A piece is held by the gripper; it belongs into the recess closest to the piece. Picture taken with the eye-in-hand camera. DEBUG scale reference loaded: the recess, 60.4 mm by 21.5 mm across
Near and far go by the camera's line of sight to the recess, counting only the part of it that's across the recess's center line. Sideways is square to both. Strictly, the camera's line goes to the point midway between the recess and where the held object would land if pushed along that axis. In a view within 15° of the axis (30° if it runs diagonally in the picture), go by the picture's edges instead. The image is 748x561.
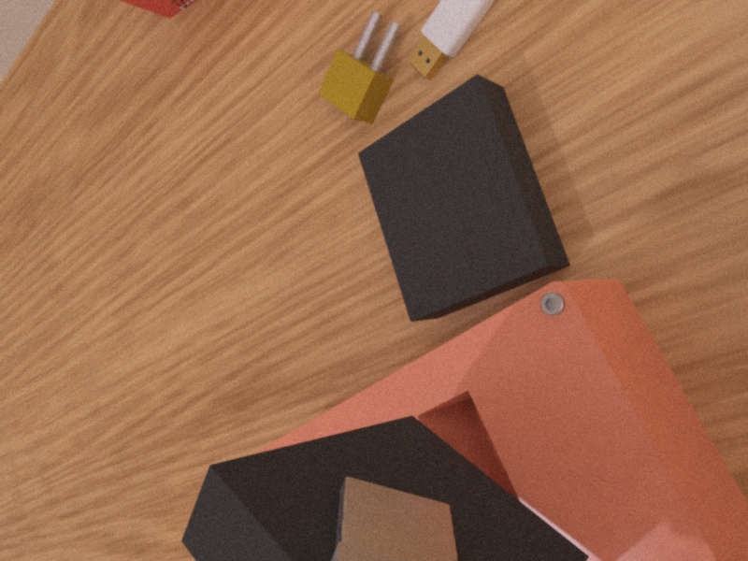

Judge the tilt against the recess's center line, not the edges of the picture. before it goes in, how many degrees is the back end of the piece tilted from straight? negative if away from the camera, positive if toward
+1.8°
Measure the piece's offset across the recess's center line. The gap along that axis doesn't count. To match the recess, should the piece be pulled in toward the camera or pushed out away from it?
Pushed out
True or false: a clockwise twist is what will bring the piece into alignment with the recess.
True
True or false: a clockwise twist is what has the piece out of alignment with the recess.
False
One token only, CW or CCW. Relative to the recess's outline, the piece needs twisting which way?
CW
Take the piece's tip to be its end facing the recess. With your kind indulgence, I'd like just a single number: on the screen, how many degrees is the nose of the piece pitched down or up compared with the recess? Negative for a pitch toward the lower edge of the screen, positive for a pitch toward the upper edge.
-2.2°
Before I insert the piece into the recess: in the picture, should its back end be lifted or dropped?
Dropped
